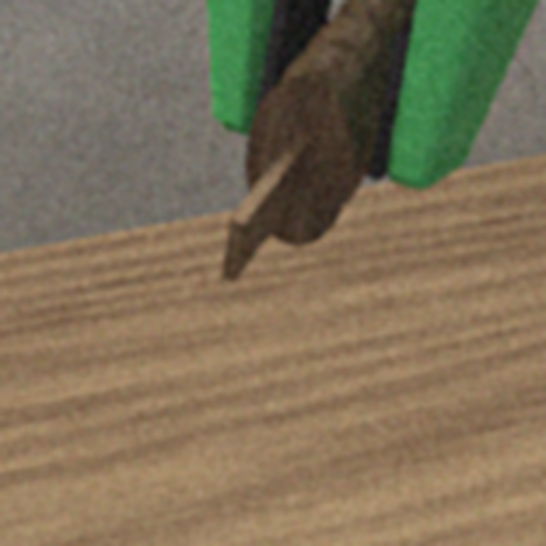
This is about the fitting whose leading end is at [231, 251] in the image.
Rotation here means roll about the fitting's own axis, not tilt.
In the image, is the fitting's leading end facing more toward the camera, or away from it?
toward
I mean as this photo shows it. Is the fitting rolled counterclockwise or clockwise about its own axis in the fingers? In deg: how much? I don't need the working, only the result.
10.9 degrees clockwise
